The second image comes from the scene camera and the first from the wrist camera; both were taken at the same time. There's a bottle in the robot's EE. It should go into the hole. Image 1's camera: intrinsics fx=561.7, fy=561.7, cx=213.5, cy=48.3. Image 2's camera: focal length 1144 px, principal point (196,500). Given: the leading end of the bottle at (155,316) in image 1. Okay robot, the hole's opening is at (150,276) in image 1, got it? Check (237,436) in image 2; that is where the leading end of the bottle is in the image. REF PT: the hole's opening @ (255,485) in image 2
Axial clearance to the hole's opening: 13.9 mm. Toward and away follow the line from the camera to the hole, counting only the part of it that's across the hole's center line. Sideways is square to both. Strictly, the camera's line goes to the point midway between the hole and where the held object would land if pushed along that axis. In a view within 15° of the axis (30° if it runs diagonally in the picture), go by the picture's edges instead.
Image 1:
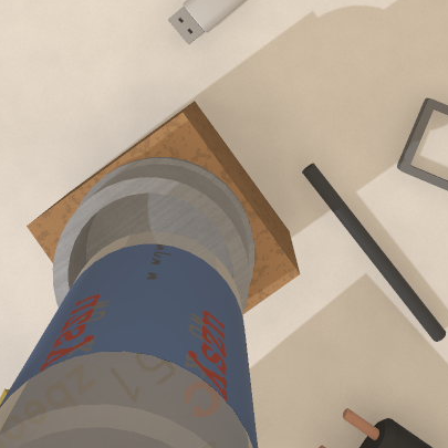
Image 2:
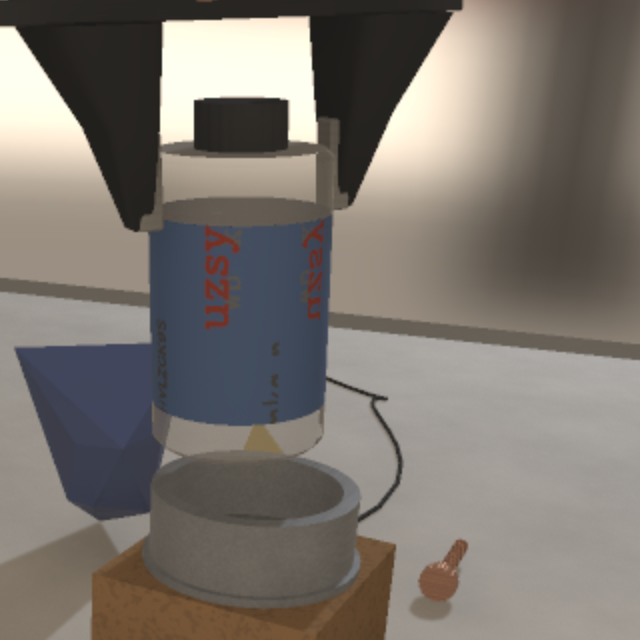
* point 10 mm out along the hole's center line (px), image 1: (144,290)

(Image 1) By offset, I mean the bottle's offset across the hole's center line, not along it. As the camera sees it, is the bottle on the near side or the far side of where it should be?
the far side
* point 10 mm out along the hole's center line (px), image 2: (258,453)
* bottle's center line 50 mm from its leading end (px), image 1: (129,435)
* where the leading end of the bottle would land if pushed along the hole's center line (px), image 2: (235,480)
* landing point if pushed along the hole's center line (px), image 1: (162,295)

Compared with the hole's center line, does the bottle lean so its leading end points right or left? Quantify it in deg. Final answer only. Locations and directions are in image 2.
right, 3 degrees

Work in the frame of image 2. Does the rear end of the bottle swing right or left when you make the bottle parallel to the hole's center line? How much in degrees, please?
right, 3 degrees
